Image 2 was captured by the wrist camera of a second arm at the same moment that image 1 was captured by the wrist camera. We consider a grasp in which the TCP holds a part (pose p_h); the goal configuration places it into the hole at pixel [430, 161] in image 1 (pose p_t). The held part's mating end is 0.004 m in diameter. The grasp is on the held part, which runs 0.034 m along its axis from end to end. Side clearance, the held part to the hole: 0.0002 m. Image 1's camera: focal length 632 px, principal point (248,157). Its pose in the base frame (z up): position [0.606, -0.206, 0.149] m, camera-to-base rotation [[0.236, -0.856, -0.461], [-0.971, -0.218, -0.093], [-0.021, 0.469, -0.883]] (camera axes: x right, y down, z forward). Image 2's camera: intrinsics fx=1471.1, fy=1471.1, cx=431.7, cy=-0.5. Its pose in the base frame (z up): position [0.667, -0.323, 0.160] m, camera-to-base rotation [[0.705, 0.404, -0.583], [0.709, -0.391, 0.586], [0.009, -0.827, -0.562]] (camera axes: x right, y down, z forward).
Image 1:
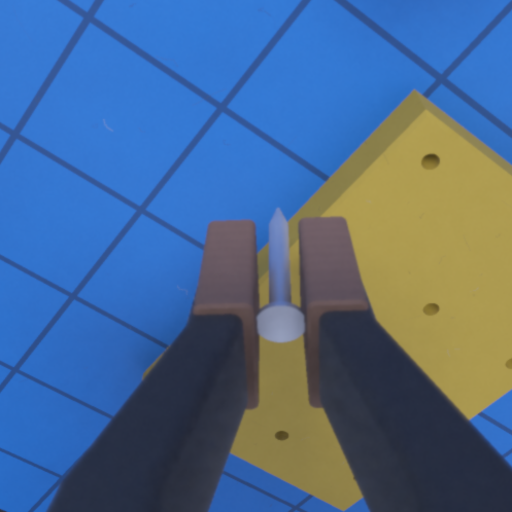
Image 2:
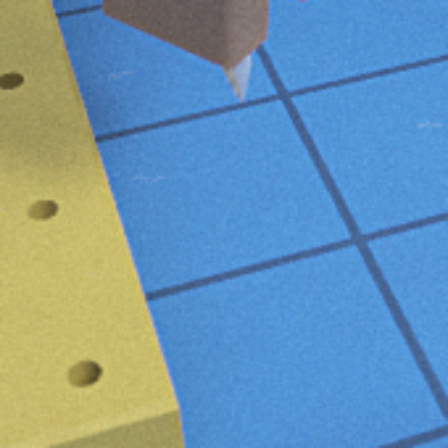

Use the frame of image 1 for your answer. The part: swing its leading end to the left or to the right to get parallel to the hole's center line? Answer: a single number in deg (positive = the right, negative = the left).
-1

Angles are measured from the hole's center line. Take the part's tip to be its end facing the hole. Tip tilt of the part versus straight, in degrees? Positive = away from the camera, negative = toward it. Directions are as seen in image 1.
-3°

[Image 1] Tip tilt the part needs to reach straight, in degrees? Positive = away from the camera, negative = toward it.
+3°
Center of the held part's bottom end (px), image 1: (278,208)
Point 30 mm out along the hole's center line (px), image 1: (465,233)
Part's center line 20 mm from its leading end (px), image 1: (279,270)
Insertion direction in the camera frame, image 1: [0.02, -0.47, 0.88]
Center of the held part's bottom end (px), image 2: (241,101)
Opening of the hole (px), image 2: (84,373)
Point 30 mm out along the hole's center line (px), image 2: (52,198)
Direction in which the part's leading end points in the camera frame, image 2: [0.04, 0.85, 0.53]
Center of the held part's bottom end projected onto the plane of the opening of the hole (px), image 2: (249,202)
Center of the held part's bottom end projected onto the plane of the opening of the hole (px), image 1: (276,166)
